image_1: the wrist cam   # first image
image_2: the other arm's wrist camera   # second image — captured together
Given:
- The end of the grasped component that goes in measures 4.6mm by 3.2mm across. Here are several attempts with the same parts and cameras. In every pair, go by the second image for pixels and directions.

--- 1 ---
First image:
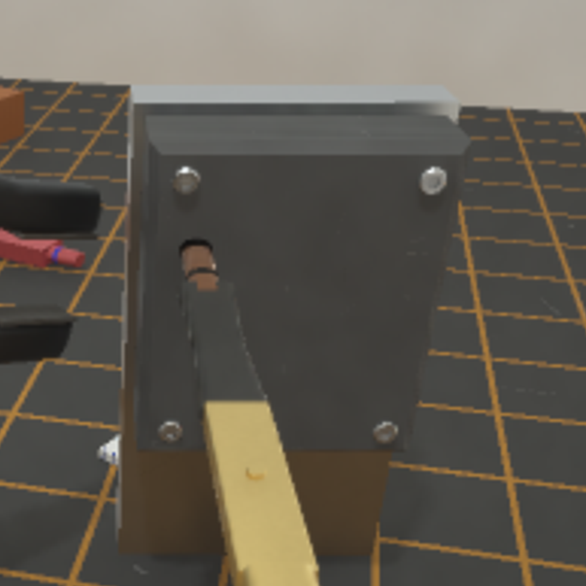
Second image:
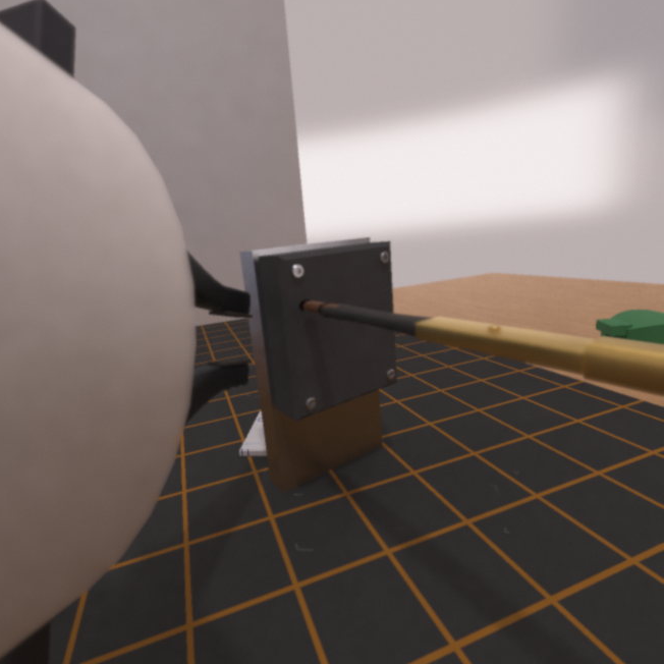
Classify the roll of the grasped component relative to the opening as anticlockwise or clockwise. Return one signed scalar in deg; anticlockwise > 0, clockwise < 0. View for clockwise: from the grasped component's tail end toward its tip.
0

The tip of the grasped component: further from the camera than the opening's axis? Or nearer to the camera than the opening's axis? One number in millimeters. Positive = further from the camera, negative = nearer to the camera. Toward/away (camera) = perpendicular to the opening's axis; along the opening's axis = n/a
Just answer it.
0.0

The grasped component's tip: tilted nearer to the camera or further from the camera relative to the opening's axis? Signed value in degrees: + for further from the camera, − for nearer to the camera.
0

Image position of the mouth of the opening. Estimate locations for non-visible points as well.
x=305, y=305

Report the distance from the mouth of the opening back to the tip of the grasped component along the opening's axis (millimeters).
2.0 mm

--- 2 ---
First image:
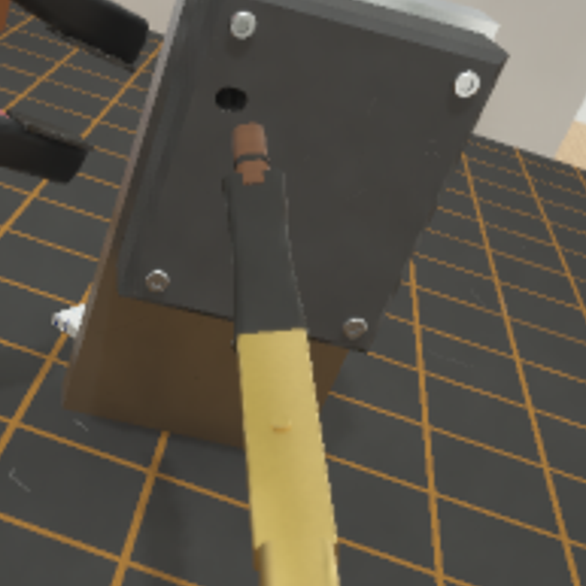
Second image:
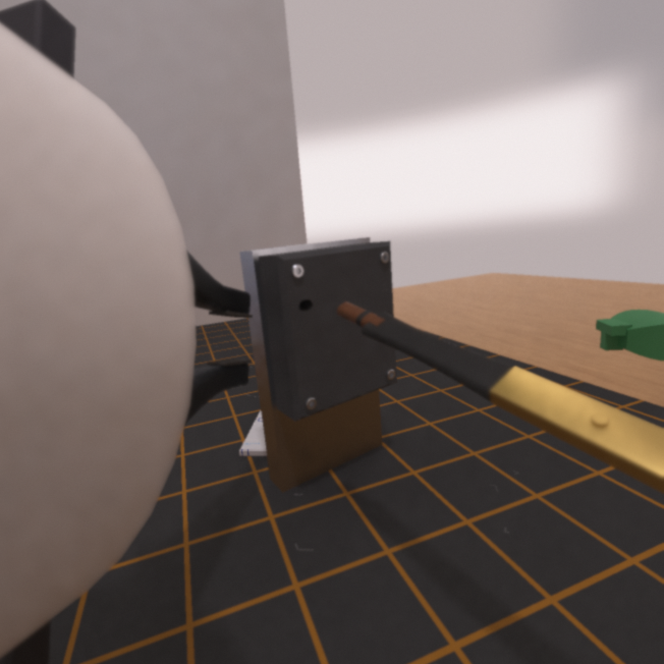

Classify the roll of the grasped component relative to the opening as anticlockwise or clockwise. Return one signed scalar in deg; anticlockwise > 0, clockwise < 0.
+24

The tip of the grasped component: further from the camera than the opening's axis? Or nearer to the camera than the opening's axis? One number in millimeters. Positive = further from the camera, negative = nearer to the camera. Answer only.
-0.6

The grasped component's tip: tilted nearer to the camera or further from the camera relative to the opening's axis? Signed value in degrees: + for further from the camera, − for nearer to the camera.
-3

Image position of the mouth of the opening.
x=305, y=305

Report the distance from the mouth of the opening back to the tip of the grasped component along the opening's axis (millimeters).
19.8 mm

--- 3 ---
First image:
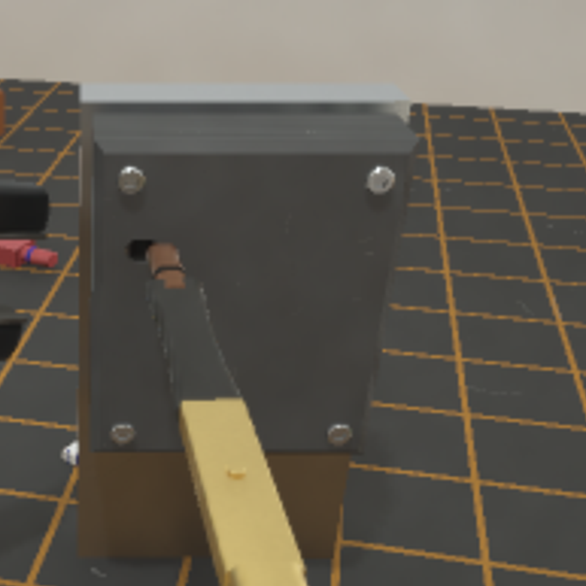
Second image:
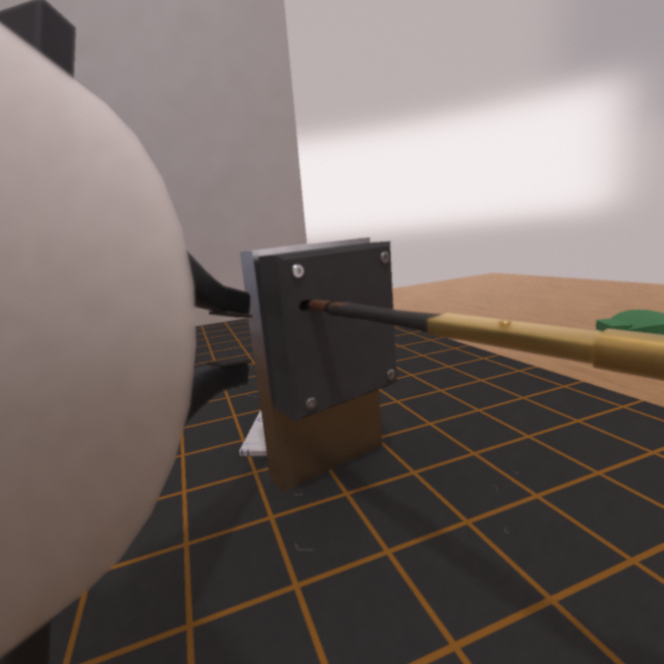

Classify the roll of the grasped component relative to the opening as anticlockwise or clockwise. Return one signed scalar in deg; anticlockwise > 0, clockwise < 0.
0

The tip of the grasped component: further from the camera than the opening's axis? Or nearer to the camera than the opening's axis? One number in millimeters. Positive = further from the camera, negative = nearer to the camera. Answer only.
+2.9

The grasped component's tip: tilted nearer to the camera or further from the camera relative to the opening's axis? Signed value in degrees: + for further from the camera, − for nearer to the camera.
-3

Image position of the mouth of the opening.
x=305, y=305

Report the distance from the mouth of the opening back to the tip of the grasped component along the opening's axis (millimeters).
0.3 mm
